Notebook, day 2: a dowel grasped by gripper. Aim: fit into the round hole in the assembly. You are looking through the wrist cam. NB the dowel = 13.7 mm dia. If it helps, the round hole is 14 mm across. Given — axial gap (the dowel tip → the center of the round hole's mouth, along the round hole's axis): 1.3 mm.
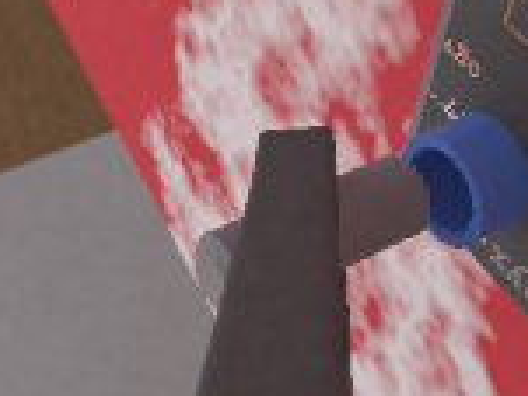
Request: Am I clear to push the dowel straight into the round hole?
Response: No. Move the dowel 2 mm toward the bottom of the picture and 5 mm to the near side. Then slide it straight in.
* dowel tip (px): [412, 189]
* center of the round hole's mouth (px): [440, 191]
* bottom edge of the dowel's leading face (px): [424, 217]
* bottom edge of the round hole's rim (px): [459, 232]
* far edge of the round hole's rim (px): [418, 201]
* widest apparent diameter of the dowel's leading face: 60 px
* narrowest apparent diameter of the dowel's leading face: 32 px
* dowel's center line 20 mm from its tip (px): [311, 235]
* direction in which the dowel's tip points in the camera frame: [0.82, -0.36, 0.46]
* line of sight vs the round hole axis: 57.0 degrees
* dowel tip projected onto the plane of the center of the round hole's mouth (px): [418, 186]
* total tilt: 0.7 degrees
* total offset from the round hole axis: 6 mm
